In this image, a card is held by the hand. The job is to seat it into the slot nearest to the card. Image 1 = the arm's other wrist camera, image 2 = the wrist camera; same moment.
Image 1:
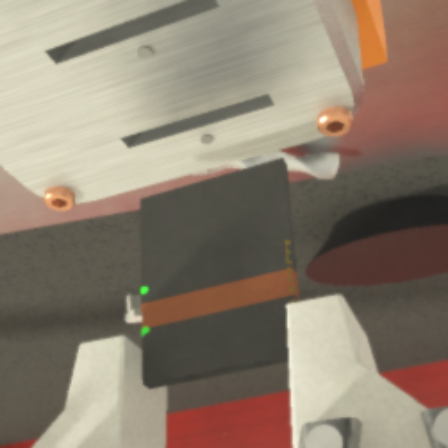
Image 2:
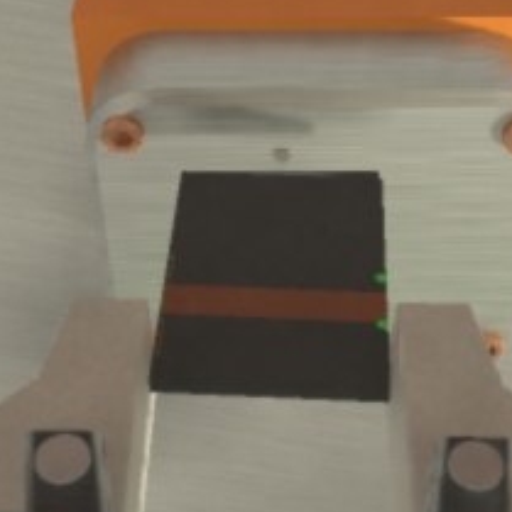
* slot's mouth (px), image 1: (195, 122)
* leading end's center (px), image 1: (211, 181)
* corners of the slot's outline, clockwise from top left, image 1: (120, 138), (268, 93), (274, 105), (128, 148)
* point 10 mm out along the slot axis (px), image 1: (195, 178)
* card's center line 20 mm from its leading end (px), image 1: (217, 296)
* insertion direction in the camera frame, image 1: [-0.01, -0.93, 0.36]
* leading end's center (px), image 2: (281, 180)
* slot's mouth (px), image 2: (282, 179)
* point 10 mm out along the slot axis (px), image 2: (281, 233)
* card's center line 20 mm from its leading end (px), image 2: (274, 303)
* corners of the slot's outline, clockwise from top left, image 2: (184, 170), (379, 171), (378, 187), (186, 186)
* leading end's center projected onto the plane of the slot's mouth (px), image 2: (281, 143)
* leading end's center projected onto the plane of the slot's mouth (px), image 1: (211, 144)

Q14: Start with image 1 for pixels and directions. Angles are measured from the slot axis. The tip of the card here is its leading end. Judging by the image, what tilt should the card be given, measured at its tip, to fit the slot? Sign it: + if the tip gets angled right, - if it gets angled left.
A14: 2°

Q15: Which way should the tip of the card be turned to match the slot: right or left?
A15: Right

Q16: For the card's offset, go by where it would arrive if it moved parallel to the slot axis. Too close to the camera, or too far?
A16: Too far.
